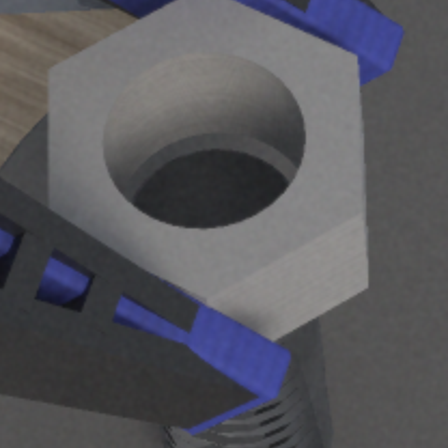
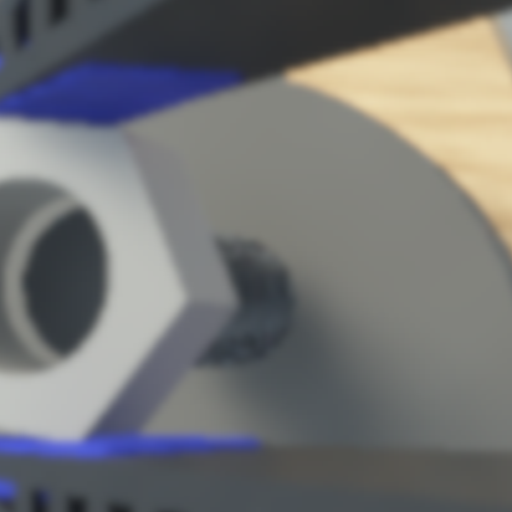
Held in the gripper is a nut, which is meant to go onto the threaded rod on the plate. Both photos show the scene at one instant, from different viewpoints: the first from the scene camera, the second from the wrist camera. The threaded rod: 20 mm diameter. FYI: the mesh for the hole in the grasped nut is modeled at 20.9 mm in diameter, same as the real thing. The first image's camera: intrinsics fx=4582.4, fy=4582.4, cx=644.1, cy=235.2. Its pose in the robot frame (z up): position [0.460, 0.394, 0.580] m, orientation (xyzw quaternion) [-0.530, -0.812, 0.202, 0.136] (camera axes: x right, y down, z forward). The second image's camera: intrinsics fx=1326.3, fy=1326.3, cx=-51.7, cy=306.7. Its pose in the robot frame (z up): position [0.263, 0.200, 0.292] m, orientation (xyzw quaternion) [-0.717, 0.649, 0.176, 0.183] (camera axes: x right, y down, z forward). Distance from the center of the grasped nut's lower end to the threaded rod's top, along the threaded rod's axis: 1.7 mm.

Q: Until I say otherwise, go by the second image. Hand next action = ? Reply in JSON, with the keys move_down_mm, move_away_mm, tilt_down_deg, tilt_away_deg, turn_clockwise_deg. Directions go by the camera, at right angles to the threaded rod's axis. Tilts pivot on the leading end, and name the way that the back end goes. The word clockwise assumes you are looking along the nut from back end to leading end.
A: {"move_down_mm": 0.0, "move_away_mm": -0.3, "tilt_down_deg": 0, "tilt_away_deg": 0, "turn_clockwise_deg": 0}
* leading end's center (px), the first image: (215, 218)
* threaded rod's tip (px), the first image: (213, 224)
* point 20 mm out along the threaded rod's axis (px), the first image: (199, 132)
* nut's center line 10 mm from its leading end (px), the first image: (208, 172)
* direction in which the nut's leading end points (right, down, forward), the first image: [-0.02, 0.47, 0.88]
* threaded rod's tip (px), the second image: (93, 284)
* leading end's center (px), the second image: (84, 283)
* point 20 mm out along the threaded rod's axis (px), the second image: (16, 275)
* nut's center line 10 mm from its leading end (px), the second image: (47, 279)
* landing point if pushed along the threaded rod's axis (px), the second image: (90, 284)
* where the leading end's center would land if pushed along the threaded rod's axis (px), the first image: (216, 226)
